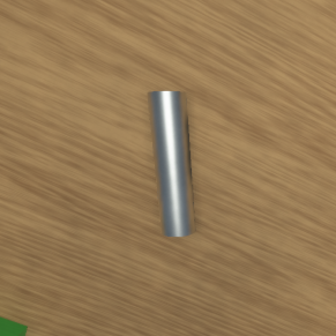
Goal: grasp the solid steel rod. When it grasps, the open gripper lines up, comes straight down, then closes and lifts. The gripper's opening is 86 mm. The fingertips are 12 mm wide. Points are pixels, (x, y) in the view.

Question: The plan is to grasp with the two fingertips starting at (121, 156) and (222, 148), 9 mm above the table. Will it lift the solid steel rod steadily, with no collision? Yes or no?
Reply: Yes
